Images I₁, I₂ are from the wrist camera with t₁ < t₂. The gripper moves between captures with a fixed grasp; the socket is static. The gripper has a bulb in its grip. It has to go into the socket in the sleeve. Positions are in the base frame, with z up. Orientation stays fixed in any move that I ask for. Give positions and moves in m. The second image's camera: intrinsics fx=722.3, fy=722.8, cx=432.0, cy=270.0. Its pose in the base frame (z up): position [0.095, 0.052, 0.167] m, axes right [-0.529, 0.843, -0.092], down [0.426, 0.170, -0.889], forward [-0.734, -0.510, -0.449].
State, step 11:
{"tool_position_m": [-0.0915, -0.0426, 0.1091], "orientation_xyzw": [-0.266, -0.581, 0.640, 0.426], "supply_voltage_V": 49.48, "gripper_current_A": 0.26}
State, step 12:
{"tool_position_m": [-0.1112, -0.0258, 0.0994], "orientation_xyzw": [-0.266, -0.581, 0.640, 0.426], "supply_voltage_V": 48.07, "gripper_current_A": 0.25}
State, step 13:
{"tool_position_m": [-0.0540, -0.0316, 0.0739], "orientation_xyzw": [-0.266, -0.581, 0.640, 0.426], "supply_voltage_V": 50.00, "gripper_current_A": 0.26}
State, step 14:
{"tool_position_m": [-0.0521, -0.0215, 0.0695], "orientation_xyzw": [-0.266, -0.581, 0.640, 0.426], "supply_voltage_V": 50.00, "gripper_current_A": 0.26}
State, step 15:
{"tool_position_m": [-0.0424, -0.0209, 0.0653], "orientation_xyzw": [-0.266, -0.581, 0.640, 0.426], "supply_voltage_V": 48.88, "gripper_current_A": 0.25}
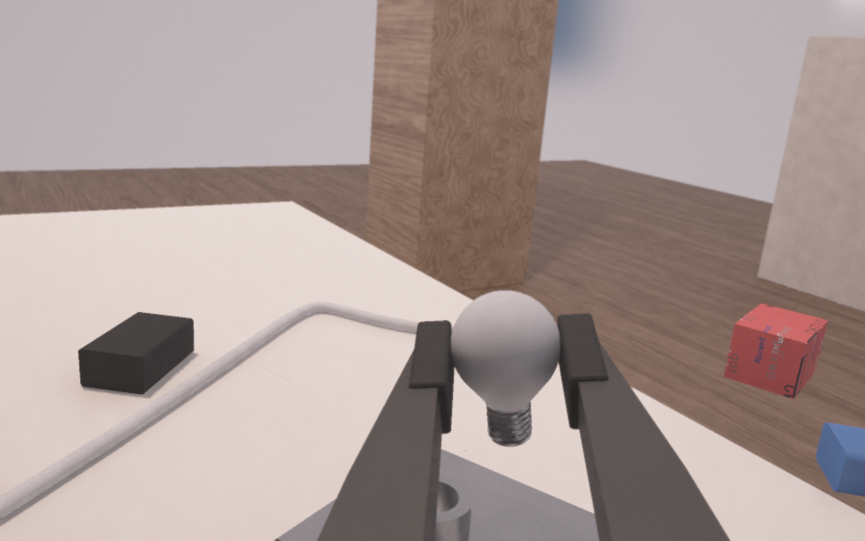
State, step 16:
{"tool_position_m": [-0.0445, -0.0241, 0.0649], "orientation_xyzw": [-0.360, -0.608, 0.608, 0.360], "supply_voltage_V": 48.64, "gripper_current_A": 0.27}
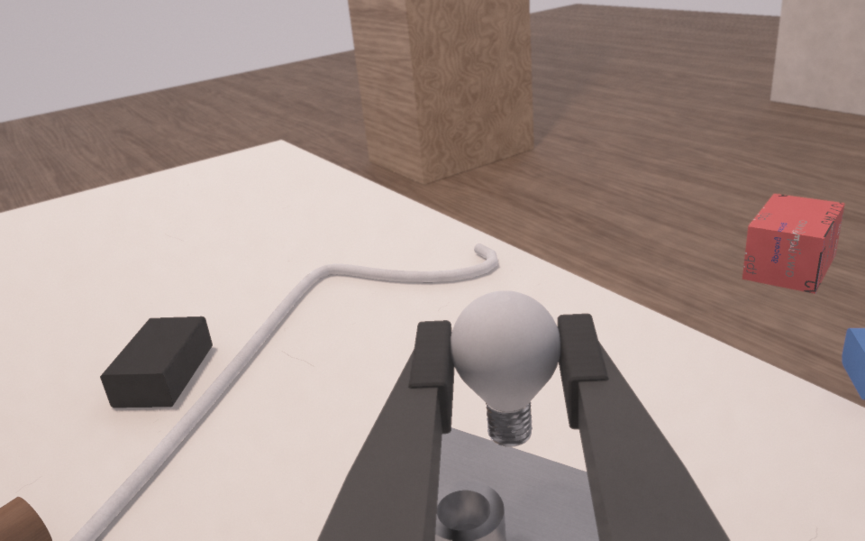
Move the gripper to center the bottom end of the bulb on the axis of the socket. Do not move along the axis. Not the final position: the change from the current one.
[0.0220, -0.0024, 0.0000]
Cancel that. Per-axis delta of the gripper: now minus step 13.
[0.0095, 0.0075, -0.0090]
